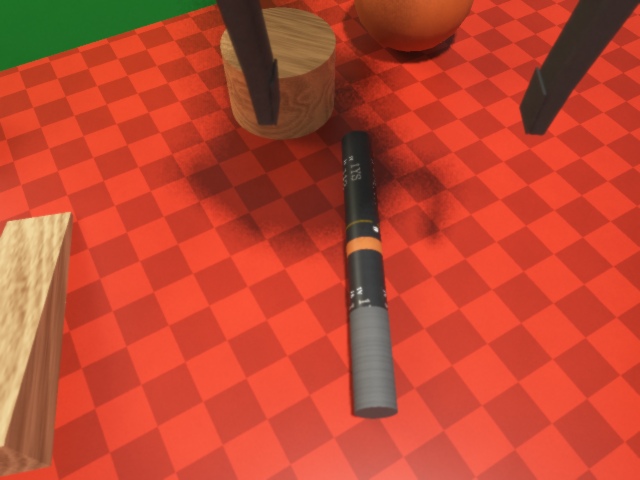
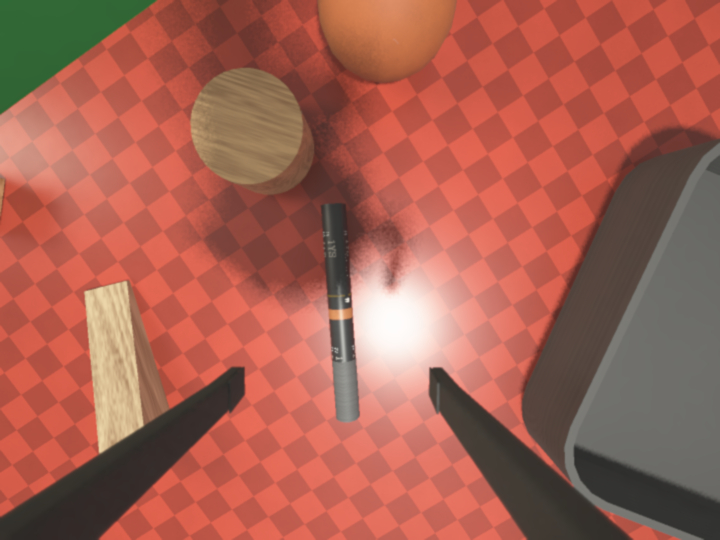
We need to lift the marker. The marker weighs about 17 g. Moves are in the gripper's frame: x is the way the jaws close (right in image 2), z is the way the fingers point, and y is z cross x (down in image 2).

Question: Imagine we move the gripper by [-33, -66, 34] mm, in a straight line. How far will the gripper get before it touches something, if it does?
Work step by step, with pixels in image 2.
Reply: Path of the gripper's tip: [336, 380] to [271, 217]
Height above the table: 96 mm to 62 mm
Nothing is in the way.
Answer: All the way
